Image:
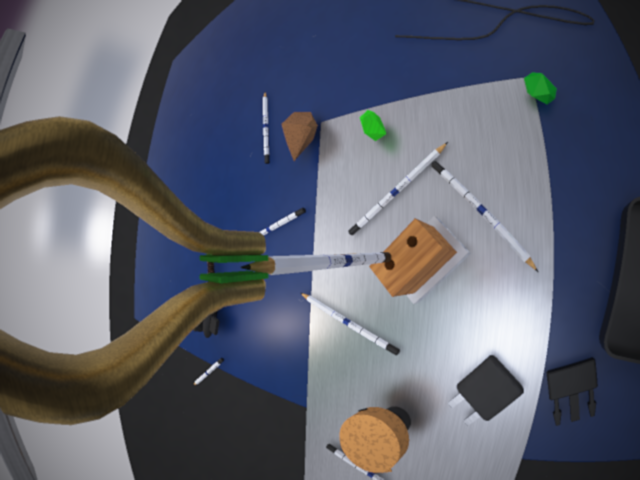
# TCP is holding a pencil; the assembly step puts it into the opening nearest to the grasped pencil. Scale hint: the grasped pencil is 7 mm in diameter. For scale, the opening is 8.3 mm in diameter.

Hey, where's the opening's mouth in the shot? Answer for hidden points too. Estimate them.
(389, 264)

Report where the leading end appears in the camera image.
(387, 256)

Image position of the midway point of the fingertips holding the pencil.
(258, 265)

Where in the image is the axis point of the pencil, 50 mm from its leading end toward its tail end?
(354, 259)

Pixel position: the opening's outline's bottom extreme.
(388, 270)

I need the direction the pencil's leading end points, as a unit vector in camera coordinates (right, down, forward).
[0.53, 0.03, 0.85]

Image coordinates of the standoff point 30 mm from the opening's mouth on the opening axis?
(369, 263)

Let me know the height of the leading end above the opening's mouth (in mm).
8.9 mm

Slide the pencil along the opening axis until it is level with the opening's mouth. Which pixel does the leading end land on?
(392, 257)

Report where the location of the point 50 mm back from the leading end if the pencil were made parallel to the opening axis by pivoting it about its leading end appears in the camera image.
(347, 252)

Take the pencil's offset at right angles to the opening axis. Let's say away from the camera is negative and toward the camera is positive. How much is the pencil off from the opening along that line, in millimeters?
+2.1 mm

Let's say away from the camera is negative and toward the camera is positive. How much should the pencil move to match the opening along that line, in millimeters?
-2.1 mm

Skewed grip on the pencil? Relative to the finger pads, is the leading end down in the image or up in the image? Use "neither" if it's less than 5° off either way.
neither

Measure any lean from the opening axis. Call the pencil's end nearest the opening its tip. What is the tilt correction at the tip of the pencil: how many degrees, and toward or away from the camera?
5.7° toward the camera

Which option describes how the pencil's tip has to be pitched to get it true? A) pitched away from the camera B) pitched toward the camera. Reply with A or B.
B

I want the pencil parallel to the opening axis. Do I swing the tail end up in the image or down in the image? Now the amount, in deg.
up, 4.2°
